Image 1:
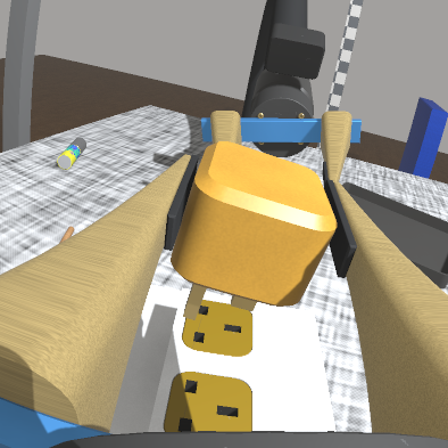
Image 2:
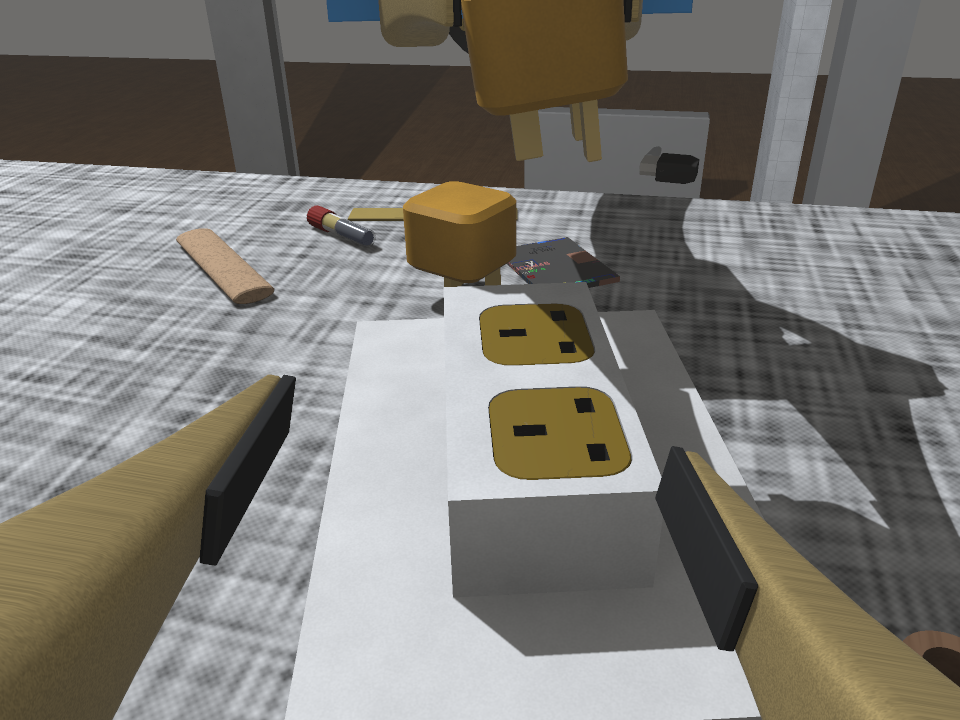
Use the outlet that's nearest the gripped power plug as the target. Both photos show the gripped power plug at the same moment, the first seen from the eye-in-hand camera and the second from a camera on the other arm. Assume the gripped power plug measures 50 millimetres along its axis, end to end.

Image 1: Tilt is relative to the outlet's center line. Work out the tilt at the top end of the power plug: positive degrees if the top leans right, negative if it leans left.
+8°

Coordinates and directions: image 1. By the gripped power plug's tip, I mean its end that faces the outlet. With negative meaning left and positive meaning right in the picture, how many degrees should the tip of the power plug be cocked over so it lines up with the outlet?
8°

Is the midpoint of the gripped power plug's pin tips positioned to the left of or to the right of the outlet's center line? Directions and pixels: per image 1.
Left

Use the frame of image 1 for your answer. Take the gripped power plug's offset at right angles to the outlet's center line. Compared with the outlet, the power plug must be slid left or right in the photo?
Right

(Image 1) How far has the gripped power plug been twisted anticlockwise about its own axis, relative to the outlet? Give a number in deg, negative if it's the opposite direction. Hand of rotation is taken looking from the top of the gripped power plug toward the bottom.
0

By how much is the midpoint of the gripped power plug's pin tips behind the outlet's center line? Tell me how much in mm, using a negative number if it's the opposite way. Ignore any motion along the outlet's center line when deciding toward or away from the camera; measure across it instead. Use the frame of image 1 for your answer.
3

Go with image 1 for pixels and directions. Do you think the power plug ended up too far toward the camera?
No

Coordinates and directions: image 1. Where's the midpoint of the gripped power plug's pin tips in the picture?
(220, 300)

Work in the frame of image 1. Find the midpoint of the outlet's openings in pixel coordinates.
(210, 408)

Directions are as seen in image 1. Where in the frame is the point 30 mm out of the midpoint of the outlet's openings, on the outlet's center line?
(219, 366)

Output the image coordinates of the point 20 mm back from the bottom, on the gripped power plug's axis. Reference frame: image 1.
(238, 255)

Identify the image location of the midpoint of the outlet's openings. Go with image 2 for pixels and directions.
(534, 332)

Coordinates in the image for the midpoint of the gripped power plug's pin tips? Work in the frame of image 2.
(554, 153)

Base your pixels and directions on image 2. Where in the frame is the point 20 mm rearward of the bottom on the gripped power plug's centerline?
(546, 83)

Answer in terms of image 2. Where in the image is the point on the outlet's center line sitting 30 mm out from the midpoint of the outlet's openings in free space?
(536, 249)

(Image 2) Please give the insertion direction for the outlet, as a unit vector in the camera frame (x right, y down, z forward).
[0.02, 0.86, 0.52]

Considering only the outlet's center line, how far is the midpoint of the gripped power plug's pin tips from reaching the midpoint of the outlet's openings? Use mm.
62 mm

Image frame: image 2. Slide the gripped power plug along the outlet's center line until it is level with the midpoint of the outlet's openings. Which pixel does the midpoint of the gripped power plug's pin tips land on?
(548, 335)

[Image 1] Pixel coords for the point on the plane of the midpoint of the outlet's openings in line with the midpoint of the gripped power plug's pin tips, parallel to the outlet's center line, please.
(200, 402)
